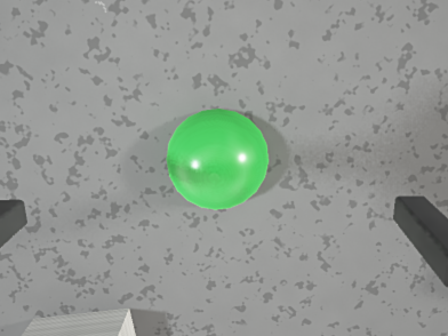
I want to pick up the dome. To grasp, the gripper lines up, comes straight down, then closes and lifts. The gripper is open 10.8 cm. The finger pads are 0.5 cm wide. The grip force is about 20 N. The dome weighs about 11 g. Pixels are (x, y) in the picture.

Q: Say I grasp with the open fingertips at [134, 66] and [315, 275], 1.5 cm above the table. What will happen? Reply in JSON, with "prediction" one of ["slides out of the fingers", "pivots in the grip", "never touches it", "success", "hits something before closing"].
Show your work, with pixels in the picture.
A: Way in: clear.
The fingers overlap it by 0.6 cm from their tips.
They meet a corner or a slope.
That's too steep for friction to hold.
Answer: {"prediction": "slides out of the fingers"}
